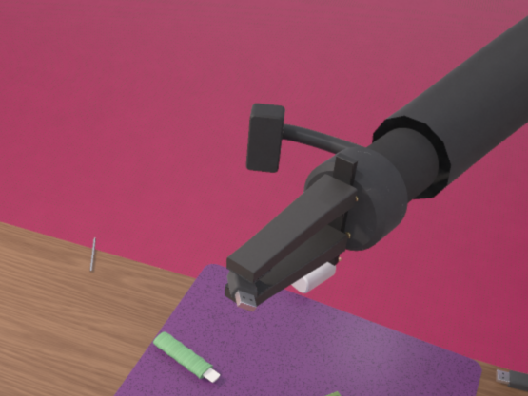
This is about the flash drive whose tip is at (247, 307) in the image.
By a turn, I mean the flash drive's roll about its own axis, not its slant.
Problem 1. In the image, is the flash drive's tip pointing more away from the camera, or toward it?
toward
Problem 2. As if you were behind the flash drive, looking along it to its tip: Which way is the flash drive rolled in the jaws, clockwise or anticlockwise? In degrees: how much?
anticlockwise, 26.0°
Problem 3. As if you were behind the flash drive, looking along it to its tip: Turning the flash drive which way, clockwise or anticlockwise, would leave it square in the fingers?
clockwise
